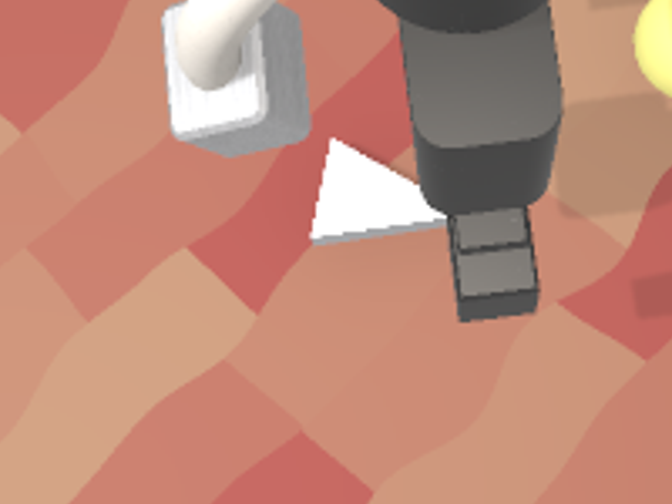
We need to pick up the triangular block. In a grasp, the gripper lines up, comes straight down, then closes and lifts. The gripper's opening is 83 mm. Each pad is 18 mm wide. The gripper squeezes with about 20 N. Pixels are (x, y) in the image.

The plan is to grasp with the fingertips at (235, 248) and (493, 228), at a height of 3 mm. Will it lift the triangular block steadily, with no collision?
Yes.
